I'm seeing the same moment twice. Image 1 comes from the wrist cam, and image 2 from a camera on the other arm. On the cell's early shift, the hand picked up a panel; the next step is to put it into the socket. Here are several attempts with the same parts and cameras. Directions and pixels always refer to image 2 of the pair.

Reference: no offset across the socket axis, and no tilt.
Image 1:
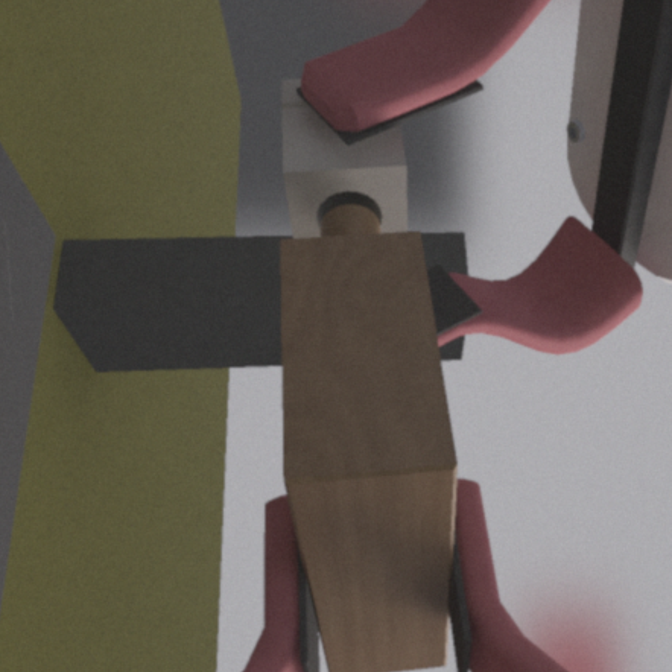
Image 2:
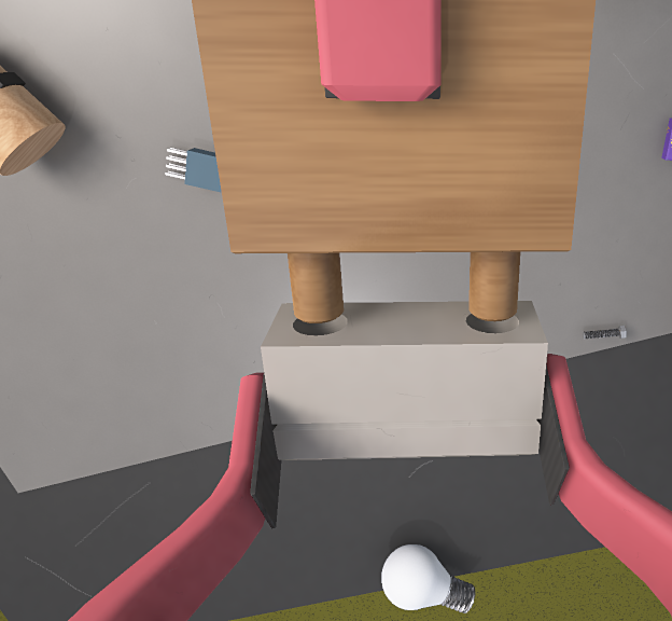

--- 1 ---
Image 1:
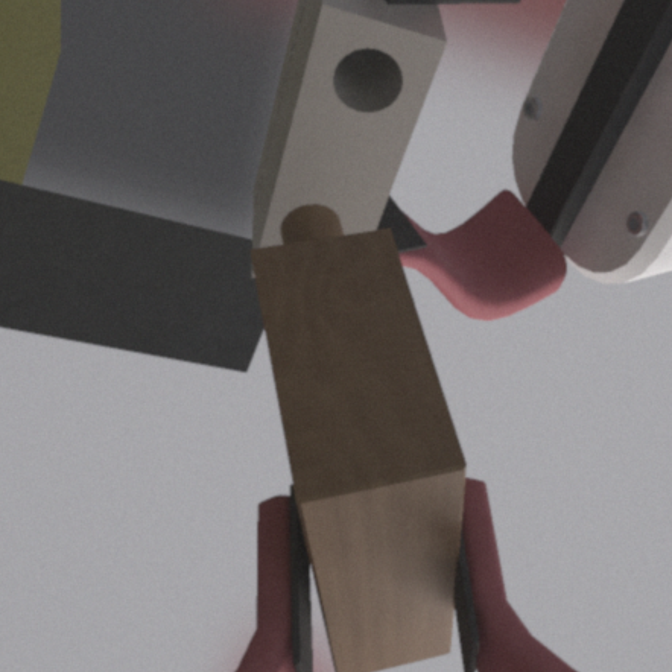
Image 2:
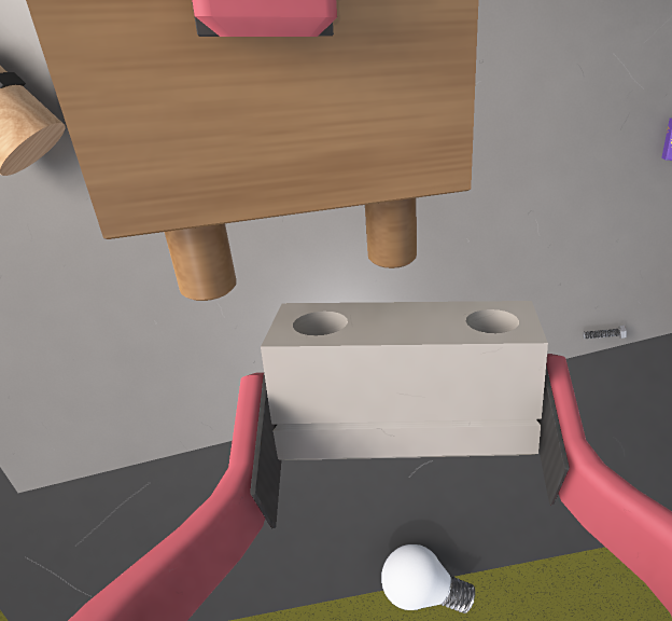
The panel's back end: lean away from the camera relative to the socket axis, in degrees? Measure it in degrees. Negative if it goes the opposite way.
-8
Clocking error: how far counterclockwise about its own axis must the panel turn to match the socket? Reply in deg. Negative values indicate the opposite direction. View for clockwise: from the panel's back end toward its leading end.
-19
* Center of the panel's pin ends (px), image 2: [305, 272]
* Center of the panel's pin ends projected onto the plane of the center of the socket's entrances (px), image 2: [310, 325]
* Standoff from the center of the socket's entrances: 9.8 mm

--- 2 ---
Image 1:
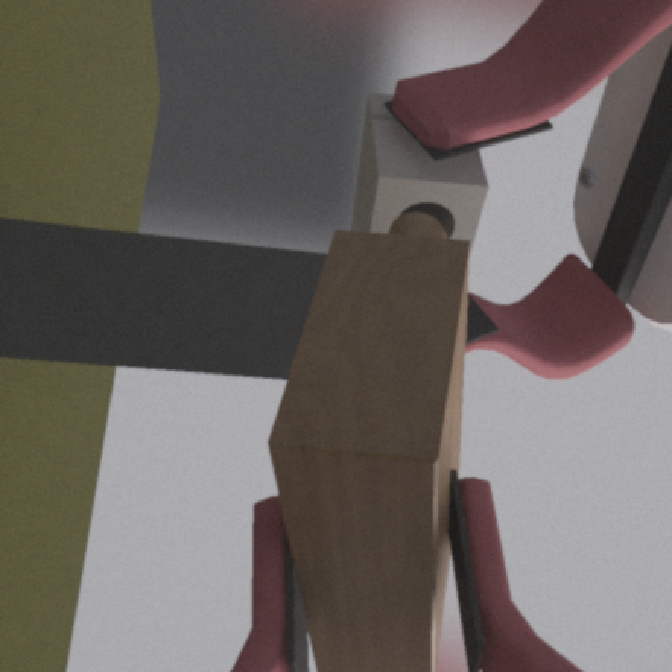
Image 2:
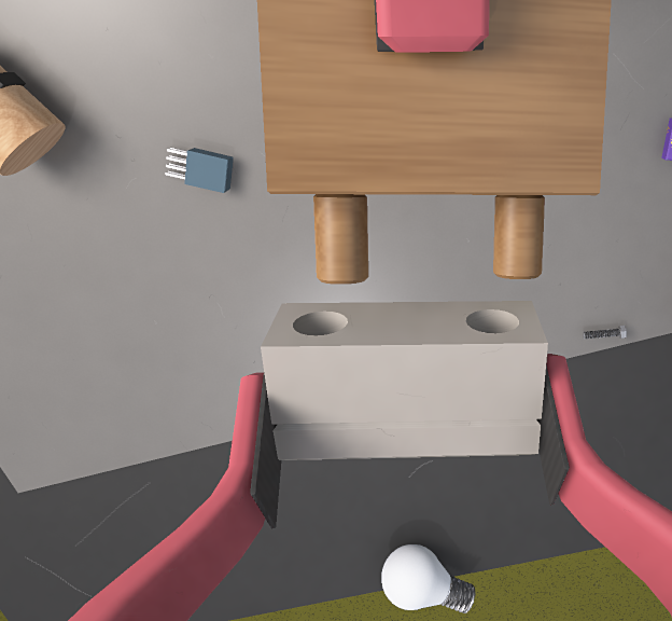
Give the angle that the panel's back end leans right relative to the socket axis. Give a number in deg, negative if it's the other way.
1
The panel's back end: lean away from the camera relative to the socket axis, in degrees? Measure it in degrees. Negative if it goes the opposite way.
13
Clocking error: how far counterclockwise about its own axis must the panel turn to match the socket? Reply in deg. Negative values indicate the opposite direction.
-10
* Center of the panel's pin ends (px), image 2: [432, 278]
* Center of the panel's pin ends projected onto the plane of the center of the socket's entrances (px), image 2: [433, 321]
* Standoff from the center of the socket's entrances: 8.1 mm

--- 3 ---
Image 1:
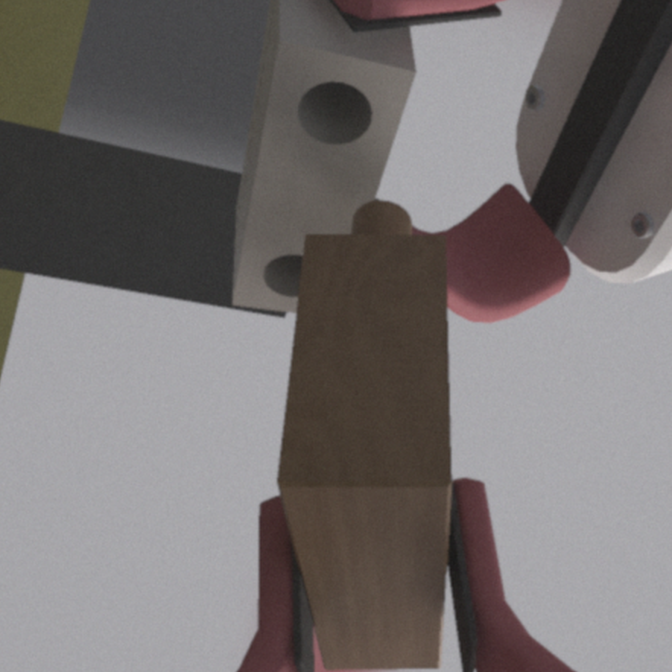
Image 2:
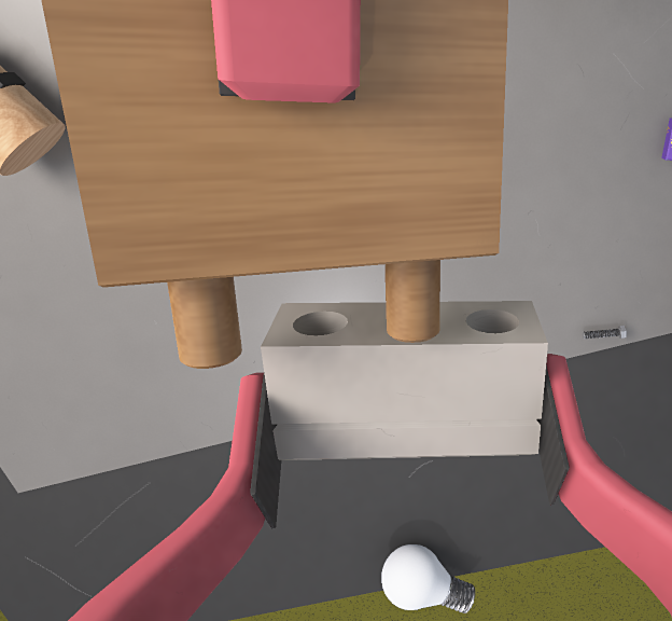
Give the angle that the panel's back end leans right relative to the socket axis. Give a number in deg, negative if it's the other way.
1
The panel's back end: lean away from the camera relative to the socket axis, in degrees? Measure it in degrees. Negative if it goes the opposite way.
5
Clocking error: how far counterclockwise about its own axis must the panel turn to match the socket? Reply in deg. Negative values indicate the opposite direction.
-16
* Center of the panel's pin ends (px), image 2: [317, 345]
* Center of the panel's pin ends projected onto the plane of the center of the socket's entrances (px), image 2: [319, 363]
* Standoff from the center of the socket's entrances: 3.2 mm

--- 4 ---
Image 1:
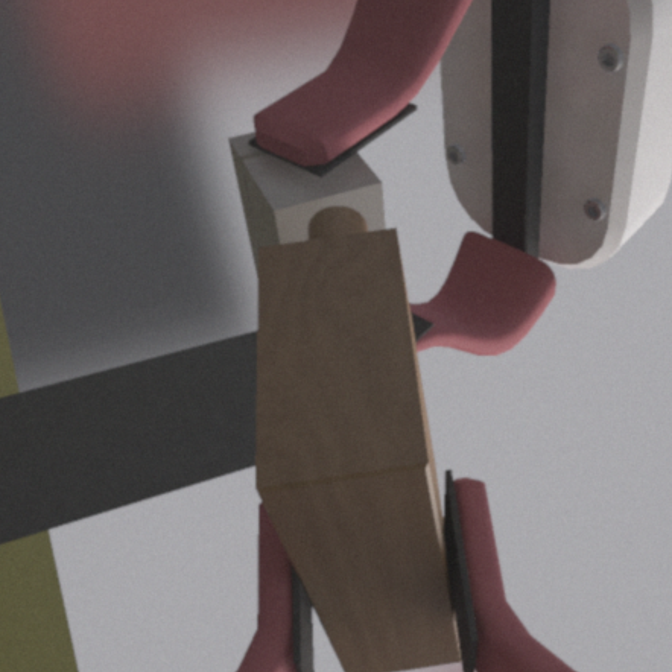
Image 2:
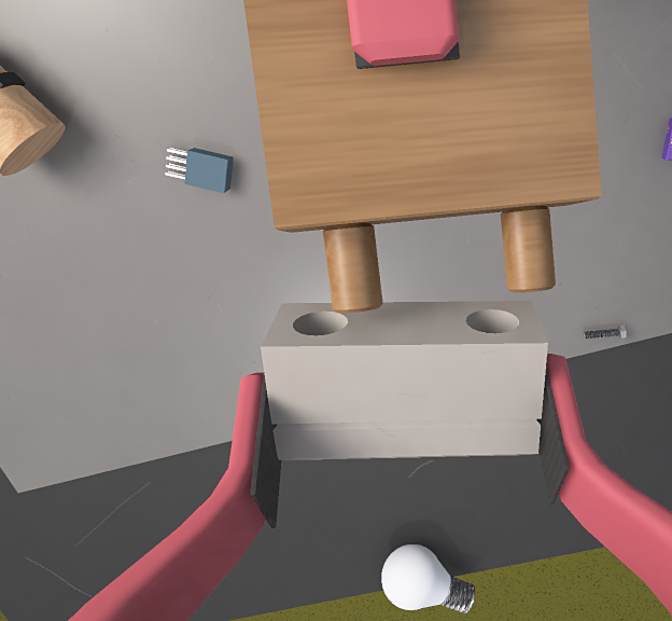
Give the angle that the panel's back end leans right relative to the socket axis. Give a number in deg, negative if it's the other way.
-6
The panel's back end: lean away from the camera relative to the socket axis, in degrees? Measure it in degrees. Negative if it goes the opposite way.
19
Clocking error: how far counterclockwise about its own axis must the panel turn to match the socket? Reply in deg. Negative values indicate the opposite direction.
-6
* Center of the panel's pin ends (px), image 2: [446, 299]
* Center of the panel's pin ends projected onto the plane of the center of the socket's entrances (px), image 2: [446, 323]
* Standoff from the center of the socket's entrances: 4.5 mm
